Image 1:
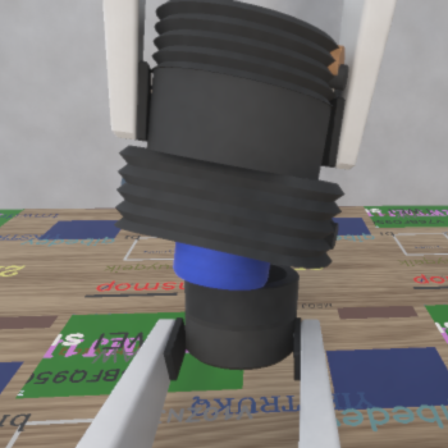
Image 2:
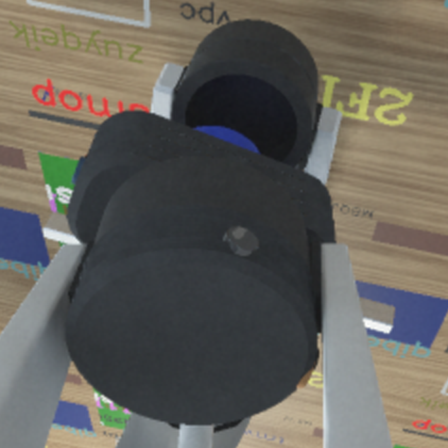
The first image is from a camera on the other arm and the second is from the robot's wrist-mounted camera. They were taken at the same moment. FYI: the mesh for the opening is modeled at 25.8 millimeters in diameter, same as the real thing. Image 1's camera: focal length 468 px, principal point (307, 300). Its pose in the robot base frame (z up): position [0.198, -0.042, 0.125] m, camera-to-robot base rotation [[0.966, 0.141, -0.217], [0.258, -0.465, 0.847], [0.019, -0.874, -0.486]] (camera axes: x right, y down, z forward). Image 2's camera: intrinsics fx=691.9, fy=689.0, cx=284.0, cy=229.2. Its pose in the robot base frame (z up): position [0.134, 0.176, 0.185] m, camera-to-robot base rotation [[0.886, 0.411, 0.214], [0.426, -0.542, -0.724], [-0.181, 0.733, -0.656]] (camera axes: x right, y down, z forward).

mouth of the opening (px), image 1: (242, 271)
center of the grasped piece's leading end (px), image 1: (220, 276)
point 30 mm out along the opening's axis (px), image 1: (245, 163)
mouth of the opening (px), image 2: (241, 126)
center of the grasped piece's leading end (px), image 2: (213, 169)
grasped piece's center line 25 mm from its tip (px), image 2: (206, 233)
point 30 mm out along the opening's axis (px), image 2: (218, 203)
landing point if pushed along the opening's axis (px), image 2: (214, 165)
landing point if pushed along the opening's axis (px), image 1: (220, 282)
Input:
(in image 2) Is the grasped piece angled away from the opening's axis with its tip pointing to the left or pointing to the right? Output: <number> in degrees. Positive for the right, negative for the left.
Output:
-6
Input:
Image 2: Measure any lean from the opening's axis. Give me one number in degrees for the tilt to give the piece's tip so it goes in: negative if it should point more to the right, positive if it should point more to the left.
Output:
-6°
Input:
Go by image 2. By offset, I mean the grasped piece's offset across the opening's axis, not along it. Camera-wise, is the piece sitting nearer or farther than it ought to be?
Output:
farther
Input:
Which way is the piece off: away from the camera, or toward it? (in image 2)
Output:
away
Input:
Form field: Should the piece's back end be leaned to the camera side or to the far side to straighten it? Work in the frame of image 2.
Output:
The back end should be leaned 4° to the far side.
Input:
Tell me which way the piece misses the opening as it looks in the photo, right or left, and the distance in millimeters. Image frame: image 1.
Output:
Left, 6 millimeters
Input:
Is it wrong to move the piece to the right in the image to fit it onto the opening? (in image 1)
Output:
No
